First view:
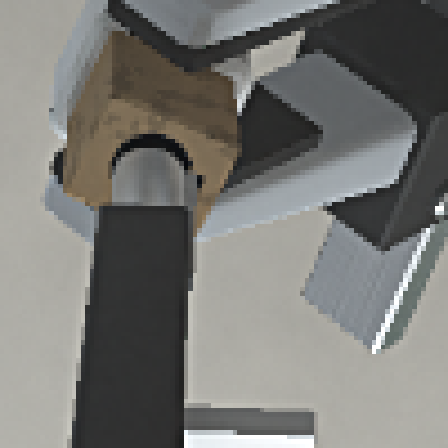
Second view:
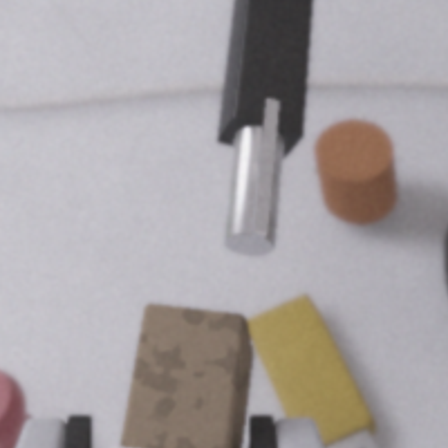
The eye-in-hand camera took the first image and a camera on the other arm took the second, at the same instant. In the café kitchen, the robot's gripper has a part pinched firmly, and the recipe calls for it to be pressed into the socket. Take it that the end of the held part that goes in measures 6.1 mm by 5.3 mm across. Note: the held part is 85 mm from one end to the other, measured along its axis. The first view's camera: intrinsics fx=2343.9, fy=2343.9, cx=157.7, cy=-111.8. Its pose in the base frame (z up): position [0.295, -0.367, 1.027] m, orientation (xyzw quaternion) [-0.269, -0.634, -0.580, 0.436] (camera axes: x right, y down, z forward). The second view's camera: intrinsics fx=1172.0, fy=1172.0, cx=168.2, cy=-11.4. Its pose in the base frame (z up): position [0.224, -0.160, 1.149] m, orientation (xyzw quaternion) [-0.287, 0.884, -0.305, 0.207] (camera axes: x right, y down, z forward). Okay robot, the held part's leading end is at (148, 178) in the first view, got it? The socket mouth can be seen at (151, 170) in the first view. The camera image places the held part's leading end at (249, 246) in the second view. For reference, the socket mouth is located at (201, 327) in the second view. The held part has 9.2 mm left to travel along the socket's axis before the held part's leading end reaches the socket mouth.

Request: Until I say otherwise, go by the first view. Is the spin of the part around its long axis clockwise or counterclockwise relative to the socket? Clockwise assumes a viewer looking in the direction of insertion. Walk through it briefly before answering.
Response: Across its leading end, its midline runs from (107, 176) to (190, 180)
Matched to the socket, that would run from (110, 162) to (187, 194)
So it's rolled about 23° counterclockwise
So: counterclockwise
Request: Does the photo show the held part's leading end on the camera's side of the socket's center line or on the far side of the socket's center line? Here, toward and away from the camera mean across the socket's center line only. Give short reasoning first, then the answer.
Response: The first view: leading end at (148, 178), socket at (151, 170)
The second view: leading end at (249, 246), socket at (201, 327)
Let g be the gap along the axis, d the offset away from the first view's camera, and s the offset to the right in the first view
s ≈ -0.2 mm
In the first view it looks 0.6 mm out along the axis: 0.42 g + 0.91 d = 0.6
In the second view it looks 8.4 mm out along the axis: 0.95 g + 0.08 d + 0.29 s = 8.4
Solving: g = 9.2 mm, d = -3.6 mm
So: camera's side
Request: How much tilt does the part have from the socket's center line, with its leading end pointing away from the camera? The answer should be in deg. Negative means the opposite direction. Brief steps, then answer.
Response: If it were straight, the part would be seen about 25° from end-on
It's seen about 26° from end-on
Its tail end leans 26 - 25 = 1° away from the camera, so its leading end points towards the camera
So: -1
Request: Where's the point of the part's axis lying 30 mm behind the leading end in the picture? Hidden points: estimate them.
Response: (132, 399)
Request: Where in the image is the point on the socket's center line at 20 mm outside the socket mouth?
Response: (151, 294)
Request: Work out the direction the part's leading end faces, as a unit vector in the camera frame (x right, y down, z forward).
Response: [0.03, -0.33, 0.94]
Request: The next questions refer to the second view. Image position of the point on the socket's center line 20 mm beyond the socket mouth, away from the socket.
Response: (229, 138)
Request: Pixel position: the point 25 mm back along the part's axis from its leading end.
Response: (269, 36)
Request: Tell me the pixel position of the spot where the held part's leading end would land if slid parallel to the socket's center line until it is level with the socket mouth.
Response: (237, 337)
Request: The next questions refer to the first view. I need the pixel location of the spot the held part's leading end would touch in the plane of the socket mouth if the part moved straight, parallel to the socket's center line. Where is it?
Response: (149, 126)
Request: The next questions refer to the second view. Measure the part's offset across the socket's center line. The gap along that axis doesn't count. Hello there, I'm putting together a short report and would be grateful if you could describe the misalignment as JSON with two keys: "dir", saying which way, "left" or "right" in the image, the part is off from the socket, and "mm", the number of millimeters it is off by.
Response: {"dir": "right", "mm": 3.5}
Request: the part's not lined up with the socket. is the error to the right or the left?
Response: to the right
